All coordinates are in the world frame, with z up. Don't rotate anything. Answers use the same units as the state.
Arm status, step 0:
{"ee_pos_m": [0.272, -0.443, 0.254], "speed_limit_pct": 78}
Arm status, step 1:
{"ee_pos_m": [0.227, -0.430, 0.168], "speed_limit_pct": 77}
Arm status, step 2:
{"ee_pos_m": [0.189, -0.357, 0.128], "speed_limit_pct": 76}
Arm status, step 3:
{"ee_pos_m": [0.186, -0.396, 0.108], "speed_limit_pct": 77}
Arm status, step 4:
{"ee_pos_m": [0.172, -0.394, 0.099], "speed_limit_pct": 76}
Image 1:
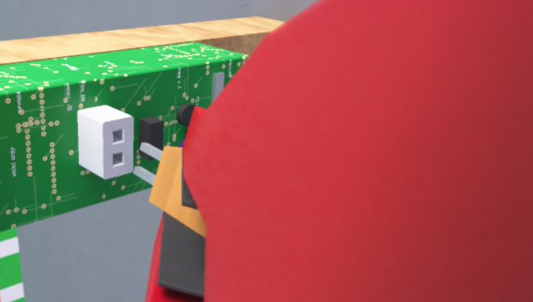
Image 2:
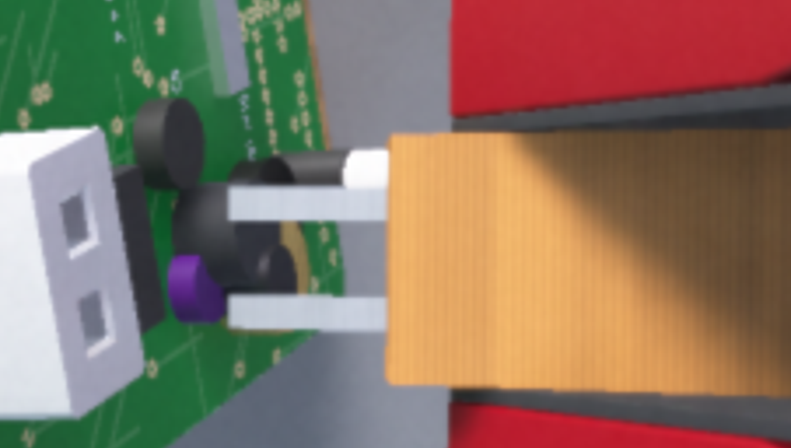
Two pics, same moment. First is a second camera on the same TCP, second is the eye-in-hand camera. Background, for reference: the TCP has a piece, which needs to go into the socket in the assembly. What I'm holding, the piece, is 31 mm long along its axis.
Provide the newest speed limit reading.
76%
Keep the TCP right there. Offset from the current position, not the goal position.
[0.000, 0.000, 0.000]
